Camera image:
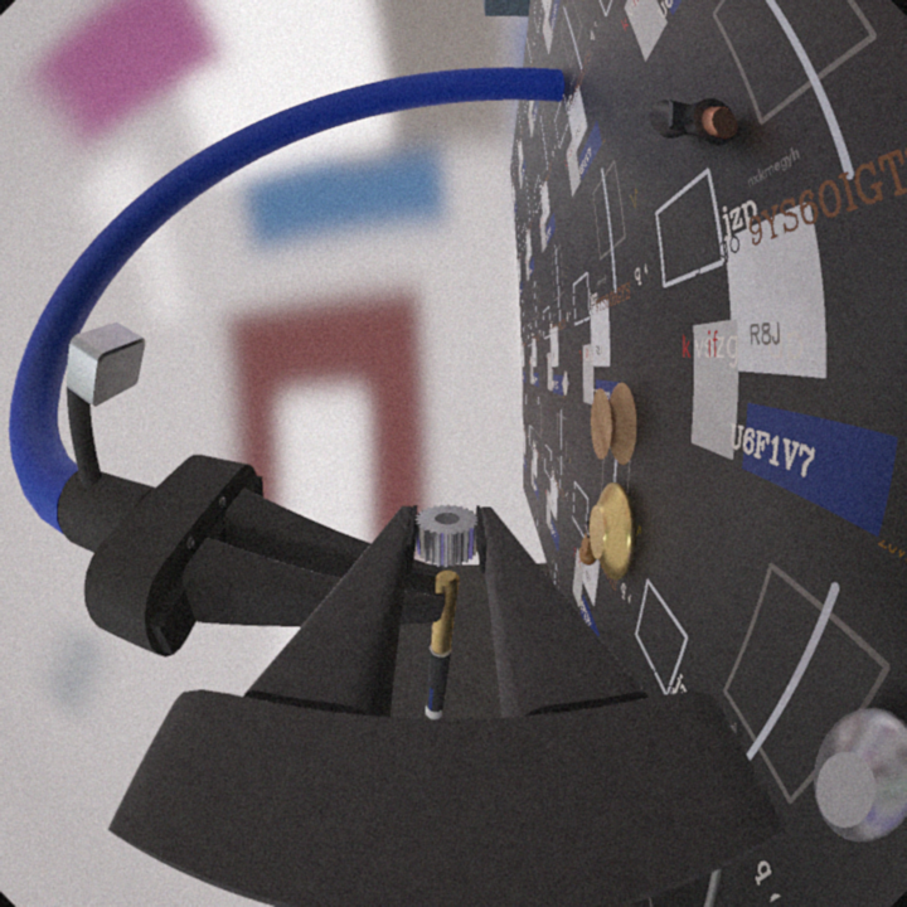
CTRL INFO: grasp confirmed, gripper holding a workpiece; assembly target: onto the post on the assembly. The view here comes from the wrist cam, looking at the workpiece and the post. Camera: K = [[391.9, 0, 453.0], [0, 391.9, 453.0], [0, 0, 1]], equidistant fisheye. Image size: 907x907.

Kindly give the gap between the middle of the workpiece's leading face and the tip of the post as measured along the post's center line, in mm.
13 mm

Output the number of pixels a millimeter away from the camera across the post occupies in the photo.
1.5

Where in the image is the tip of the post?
[448, 575]

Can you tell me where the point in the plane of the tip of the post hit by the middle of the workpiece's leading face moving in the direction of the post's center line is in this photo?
[445, 570]

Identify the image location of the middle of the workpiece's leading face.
[447, 549]

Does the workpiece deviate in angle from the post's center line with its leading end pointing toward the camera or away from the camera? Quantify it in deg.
toward, 7 degrees

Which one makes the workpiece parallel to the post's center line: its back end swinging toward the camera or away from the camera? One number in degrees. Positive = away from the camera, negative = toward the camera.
-7

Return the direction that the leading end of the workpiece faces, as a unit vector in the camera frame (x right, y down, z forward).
[-0.01, 0.94, 0.33]

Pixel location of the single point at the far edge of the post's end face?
[448, 570]

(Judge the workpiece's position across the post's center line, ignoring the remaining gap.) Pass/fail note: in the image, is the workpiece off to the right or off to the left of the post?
Off to the left

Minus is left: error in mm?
-2 mm

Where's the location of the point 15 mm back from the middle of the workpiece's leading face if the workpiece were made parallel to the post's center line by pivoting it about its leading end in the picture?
[449, 522]

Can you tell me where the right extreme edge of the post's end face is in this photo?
[455, 576]

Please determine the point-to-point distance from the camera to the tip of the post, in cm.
18.4 cm

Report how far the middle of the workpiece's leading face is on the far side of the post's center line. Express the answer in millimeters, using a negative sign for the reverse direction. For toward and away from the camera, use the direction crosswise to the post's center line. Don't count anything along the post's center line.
4

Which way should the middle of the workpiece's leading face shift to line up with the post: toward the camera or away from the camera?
toward

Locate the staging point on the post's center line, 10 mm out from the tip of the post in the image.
[449, 559]
